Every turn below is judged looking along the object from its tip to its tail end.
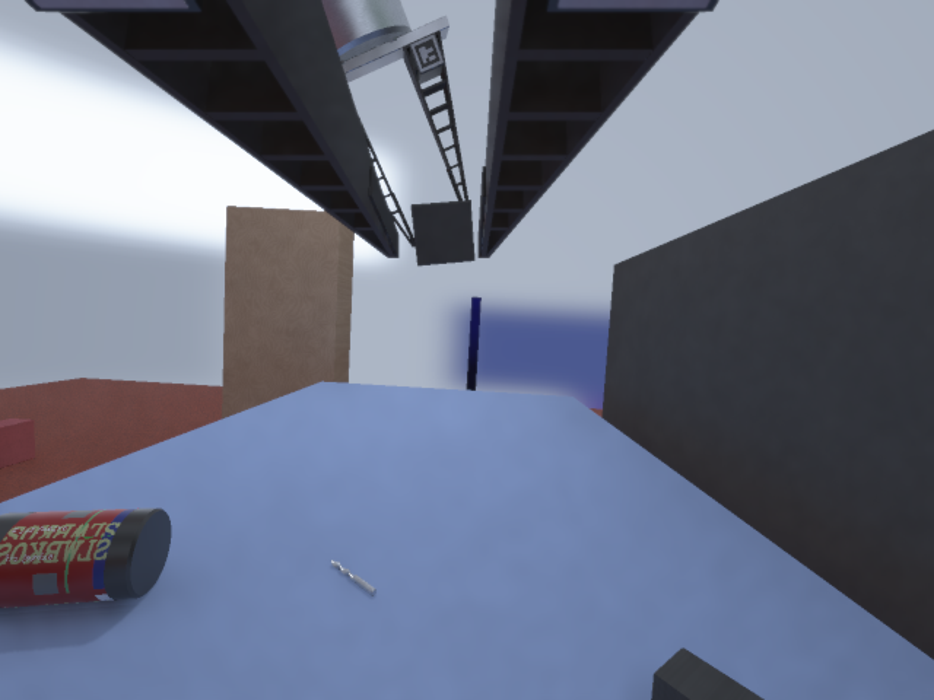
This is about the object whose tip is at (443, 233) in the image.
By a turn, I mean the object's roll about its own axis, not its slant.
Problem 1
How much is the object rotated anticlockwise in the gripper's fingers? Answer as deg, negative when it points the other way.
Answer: -18
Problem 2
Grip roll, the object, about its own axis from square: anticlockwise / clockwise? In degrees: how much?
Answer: clockwise, 18 degrees
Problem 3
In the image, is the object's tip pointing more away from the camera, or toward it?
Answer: toward
